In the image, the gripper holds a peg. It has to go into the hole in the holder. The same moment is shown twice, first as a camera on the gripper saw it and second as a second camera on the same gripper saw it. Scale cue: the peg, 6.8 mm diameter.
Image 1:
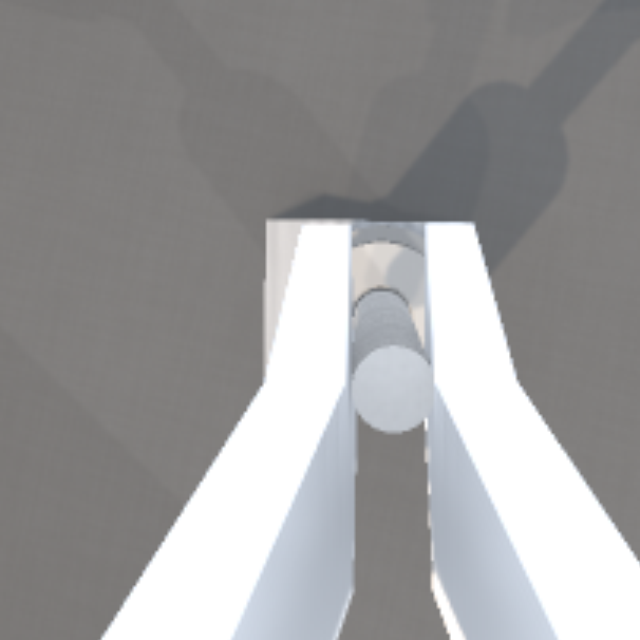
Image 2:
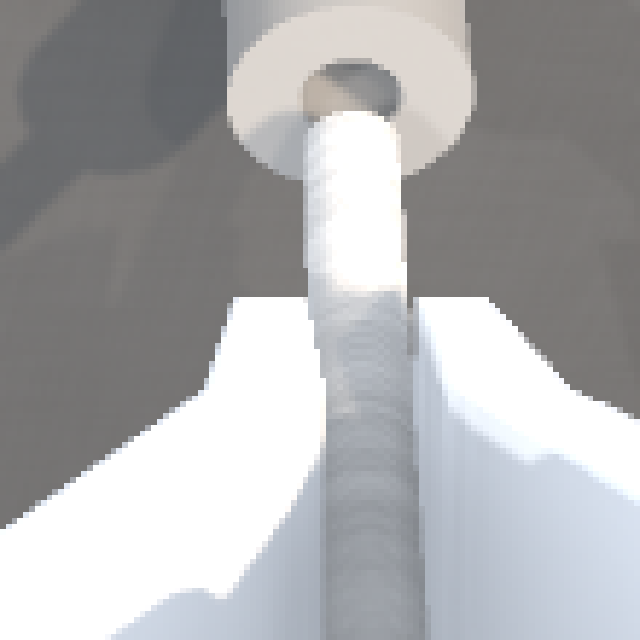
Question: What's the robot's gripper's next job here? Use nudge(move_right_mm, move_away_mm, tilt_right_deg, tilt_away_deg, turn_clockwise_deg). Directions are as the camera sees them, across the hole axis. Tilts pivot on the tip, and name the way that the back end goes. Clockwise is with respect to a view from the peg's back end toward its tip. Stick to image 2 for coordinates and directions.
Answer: nudge(0.1, -0.1, 1, 2, 0)
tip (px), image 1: (382,319)
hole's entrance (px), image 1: (381,317)
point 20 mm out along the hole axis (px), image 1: (380,330)
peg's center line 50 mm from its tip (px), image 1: (393,383)
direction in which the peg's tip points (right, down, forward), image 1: [0.01, 0.10, 0.99]
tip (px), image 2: (351,146)
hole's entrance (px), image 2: (350,99)
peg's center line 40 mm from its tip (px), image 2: (368,590)
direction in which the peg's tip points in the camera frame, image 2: [0.02, -0.70, 0.72]
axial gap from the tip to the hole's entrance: 4.8 mm
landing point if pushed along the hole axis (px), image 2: (348,100)
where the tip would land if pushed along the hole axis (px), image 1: (382,316)
